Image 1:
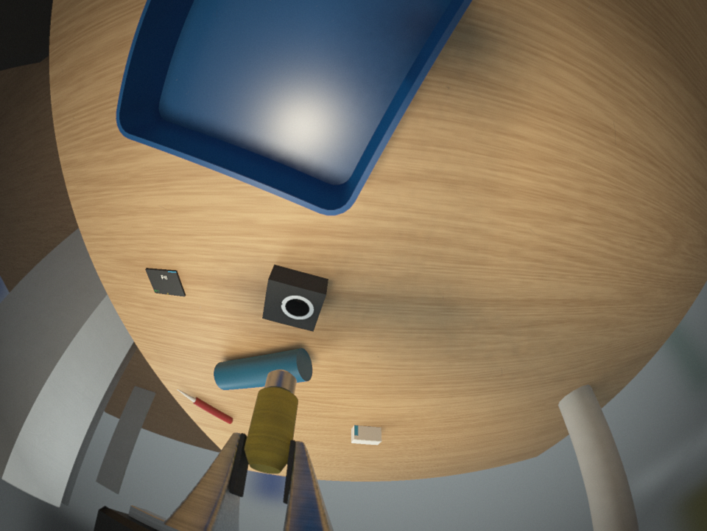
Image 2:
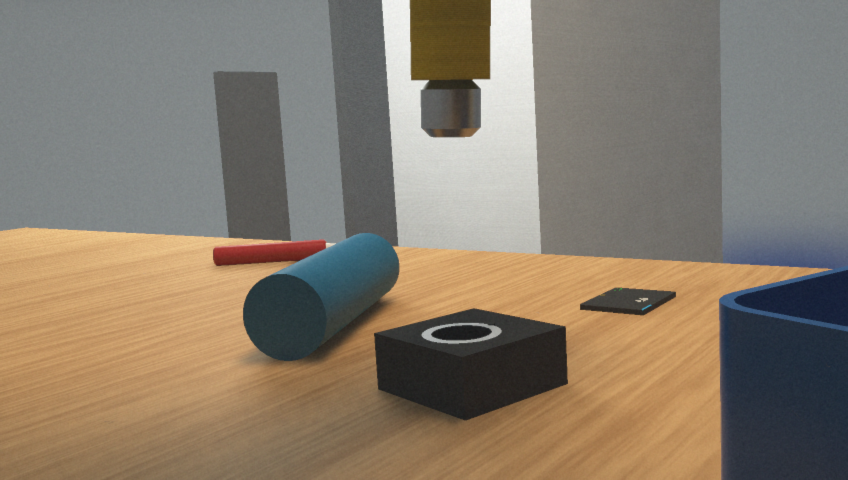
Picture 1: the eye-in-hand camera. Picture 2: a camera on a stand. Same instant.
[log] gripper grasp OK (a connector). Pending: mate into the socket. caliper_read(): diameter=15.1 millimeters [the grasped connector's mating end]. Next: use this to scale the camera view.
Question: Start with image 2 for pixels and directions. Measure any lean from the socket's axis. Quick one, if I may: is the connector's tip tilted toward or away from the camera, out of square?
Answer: Away
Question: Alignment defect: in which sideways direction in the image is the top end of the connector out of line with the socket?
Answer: Right
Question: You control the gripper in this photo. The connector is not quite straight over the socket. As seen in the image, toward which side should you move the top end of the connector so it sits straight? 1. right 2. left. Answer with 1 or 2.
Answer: 2
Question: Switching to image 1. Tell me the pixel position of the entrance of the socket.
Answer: (297, 307)
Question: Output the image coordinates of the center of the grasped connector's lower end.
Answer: (282, 375)
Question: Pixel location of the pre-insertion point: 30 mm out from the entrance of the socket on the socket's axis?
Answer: (289, 344)
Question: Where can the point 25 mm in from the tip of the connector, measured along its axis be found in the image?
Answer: (274, 418)
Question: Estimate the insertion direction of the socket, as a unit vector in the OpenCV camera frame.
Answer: [0.01, -0.57, 0.82]
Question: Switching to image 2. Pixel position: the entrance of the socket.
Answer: (461, 332)
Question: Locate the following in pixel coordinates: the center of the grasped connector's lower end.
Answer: (451, 136)
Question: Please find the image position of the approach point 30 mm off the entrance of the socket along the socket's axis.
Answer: (455, 218)
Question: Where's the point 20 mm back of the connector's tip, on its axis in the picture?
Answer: (450, 55)
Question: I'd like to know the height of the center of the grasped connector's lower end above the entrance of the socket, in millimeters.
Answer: 51
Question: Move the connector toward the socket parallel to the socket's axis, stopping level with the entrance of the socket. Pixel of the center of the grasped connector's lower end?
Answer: (462, 332)
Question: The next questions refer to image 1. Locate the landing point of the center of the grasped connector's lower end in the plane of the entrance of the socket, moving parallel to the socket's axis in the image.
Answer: (297, 307)
